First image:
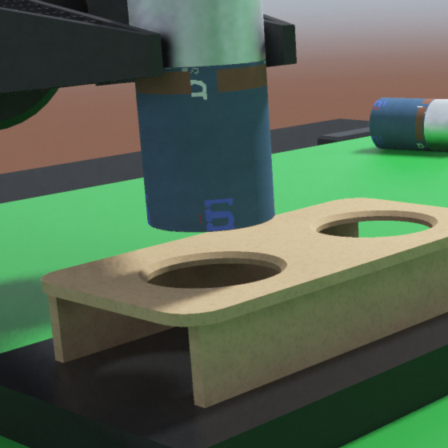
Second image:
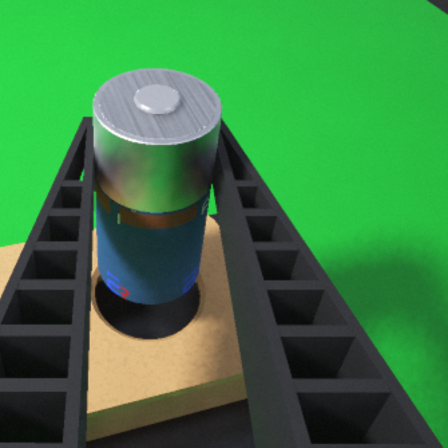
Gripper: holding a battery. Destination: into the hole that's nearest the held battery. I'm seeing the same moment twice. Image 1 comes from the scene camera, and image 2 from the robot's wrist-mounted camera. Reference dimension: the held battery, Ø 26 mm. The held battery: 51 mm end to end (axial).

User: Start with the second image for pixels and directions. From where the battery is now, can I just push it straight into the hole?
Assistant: Yes. It's lined up and straight, so guide it straight in.

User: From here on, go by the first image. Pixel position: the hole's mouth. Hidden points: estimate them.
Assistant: [213, 268]

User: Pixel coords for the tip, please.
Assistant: [211, 219]

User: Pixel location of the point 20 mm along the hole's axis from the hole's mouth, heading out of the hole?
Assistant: [206, 173]

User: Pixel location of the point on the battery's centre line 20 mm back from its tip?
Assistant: [204, 121]

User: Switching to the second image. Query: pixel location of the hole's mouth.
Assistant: [147, 288]

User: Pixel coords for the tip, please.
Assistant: [148, 261]

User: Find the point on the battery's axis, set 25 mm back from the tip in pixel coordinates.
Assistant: [152, 191]

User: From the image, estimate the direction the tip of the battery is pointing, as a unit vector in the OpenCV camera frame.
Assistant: [0.00, 0.79, 0.62]

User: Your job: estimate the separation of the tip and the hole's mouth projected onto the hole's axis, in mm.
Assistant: 10.5

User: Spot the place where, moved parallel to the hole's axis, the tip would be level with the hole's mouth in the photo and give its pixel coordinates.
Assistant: [146, 286]

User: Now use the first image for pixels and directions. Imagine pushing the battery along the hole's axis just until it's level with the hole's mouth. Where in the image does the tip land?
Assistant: [215, 269]

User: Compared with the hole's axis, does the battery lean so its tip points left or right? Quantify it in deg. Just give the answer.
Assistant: 0°
